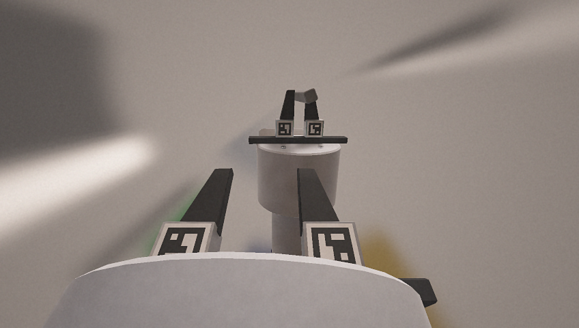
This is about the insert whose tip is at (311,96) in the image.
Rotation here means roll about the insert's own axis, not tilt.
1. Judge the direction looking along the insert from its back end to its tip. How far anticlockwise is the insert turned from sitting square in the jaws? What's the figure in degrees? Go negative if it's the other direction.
-23
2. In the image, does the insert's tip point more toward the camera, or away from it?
Toward
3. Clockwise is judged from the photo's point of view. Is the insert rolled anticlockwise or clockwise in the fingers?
Anticlockwise
